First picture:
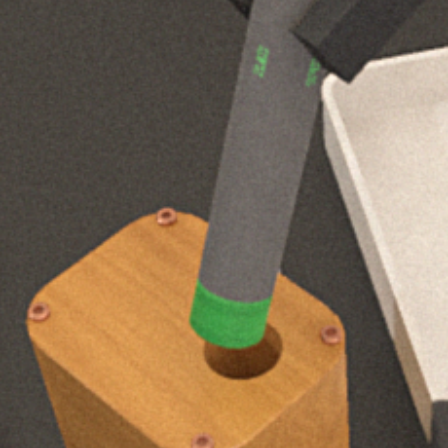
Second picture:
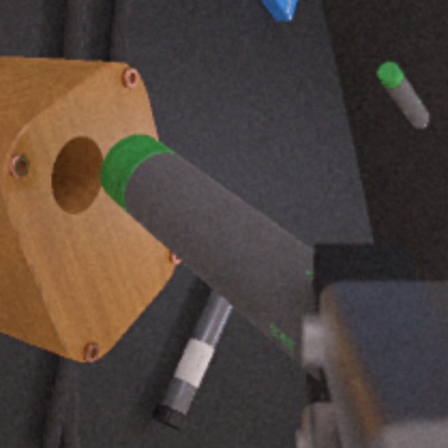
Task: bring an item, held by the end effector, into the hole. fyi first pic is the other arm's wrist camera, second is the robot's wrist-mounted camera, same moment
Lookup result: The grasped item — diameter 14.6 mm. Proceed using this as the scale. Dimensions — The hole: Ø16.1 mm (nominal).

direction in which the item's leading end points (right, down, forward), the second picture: [-0.61, -0.45, 0.66]
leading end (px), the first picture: (225, 330)
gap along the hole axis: 10.5 mm
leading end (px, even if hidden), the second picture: (130, 166)
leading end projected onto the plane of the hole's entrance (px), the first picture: (230, 363)
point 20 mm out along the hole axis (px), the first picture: (234, 282)
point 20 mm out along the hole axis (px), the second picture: (157, 189)
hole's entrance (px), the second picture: (78, 175)
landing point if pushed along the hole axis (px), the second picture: (90, 159)
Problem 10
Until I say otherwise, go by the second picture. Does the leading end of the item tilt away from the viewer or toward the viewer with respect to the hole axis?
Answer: away
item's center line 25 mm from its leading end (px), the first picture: (250, 216)
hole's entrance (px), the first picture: (243, 348)
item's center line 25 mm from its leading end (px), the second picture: (200, 221)
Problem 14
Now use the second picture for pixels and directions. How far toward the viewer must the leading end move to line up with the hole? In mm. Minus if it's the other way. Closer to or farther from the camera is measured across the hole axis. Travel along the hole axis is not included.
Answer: 2.9
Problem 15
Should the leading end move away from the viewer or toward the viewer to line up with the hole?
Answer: toward
